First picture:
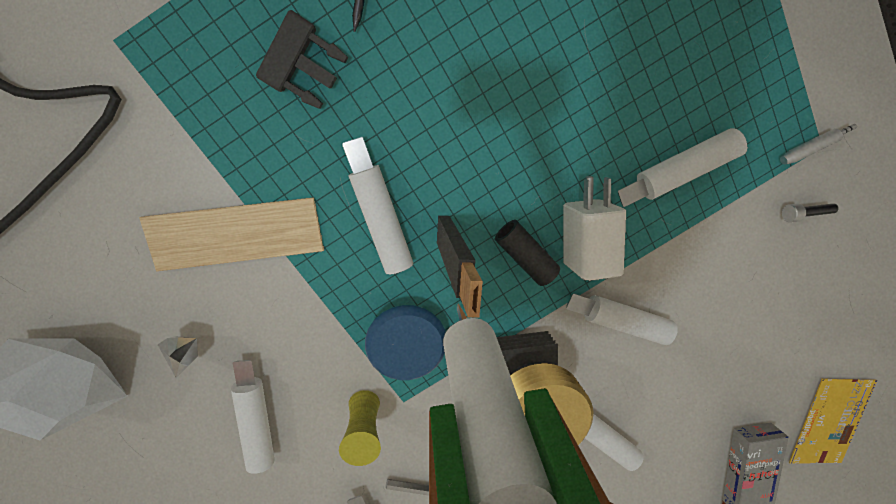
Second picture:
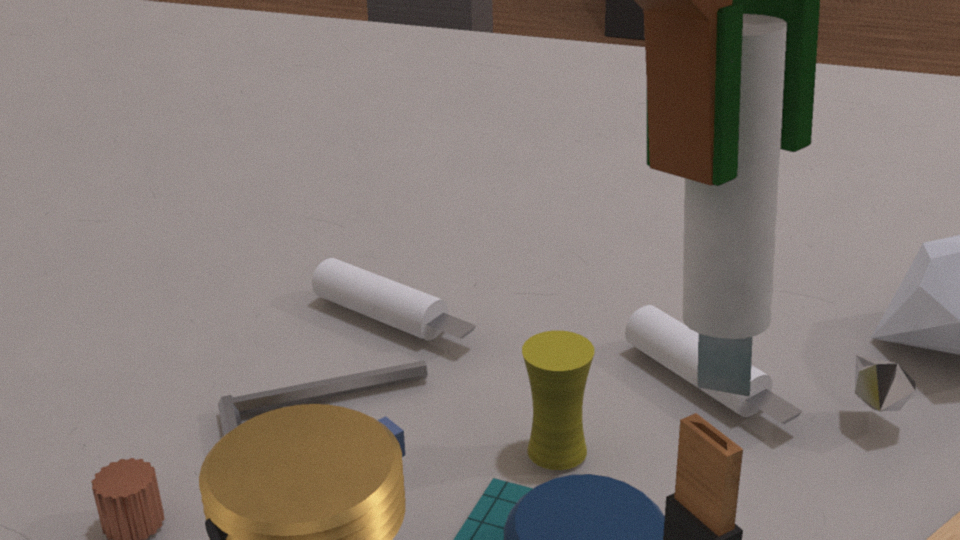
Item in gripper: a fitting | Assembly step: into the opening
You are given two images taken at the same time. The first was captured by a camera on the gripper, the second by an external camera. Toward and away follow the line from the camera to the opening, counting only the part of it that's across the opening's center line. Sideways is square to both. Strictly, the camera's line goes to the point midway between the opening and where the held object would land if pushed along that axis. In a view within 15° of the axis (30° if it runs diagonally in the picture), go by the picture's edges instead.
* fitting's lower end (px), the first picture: x=463, y=315
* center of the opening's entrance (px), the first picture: x=475, y=299
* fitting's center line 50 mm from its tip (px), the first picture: x=487, y=406
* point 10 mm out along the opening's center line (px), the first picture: x=479, y=309
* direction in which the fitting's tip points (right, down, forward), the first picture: [-0.10, -0.38, 0.92]
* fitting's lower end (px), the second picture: x=724, y=390
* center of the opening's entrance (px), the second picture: x=711, y=434
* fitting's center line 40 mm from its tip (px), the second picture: x=729, y=226
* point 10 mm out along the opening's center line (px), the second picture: x=714, y=397
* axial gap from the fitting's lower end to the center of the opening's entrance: 8 mm
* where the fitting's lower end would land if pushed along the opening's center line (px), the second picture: x=721, y=418
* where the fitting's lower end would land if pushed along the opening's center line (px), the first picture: x=460, y=306
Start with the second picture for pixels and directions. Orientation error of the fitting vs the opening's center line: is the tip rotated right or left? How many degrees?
right, 3 deg
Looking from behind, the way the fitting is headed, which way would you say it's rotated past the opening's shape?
Counterclockwise.
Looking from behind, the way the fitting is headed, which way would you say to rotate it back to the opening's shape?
Clockwise.
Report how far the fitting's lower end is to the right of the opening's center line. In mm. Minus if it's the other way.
2
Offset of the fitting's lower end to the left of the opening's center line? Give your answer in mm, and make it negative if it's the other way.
-2
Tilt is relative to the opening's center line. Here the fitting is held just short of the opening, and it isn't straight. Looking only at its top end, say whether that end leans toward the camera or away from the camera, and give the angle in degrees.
Away from the camera, 4°
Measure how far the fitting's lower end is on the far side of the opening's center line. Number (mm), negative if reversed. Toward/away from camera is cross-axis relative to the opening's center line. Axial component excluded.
6
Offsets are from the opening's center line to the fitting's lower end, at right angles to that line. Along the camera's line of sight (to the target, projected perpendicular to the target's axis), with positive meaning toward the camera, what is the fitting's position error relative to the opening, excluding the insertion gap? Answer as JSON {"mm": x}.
{"mm": -6}
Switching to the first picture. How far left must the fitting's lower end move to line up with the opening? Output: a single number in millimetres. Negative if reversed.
-7
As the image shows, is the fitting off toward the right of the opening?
No
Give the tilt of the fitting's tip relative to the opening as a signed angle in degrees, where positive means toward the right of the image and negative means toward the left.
+3°
